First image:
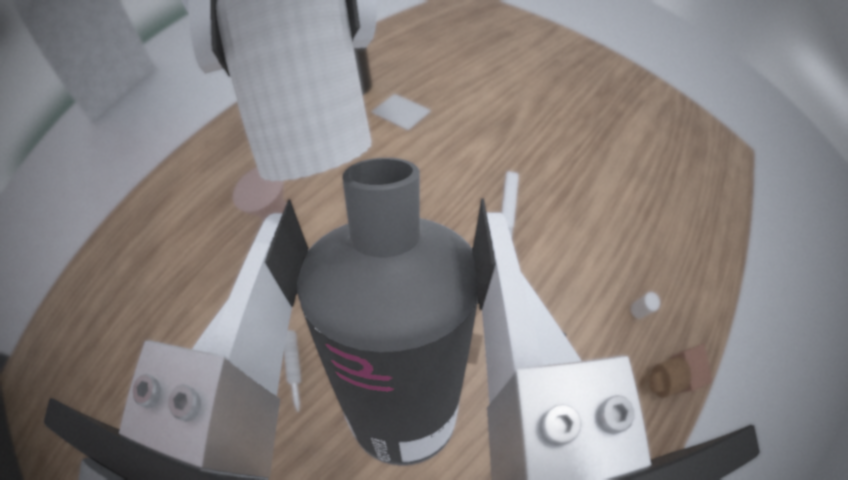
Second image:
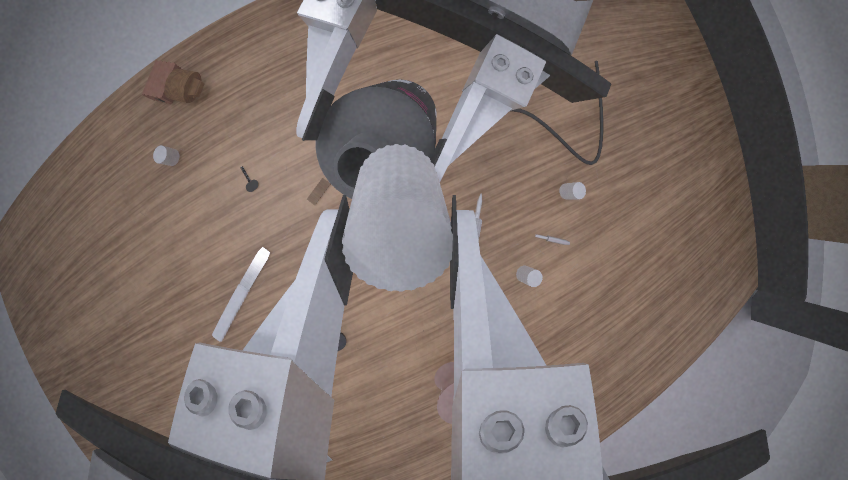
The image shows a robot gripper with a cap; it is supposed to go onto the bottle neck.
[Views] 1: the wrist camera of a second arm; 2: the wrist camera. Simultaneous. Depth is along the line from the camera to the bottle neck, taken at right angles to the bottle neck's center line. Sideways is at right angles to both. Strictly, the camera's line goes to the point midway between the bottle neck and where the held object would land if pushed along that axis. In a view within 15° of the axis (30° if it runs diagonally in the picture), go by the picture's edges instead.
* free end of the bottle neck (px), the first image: (380, 170)
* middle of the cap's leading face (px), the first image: (314, 155)
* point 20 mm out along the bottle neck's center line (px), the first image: (375, 63)
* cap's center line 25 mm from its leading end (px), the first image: (283, 20)
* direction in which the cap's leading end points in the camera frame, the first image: [0.13, 0.82, 0.55]
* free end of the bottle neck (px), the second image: (358, 168)
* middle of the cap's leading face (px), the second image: (397, 182)
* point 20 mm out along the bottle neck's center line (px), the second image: (338, 194)
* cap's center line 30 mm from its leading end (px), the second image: (398, 247)
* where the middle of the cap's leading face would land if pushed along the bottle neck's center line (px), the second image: (399, 176)
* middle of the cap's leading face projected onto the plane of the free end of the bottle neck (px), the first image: (318, 177)
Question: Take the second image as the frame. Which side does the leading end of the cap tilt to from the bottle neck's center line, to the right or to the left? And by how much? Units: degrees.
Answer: left, 8°
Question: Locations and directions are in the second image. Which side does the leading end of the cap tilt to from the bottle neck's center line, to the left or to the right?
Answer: left
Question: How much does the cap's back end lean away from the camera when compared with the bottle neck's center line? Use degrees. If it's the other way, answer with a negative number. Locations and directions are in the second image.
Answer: +1
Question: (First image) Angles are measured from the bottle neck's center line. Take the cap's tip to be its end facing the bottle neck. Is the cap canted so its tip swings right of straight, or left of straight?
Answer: Right
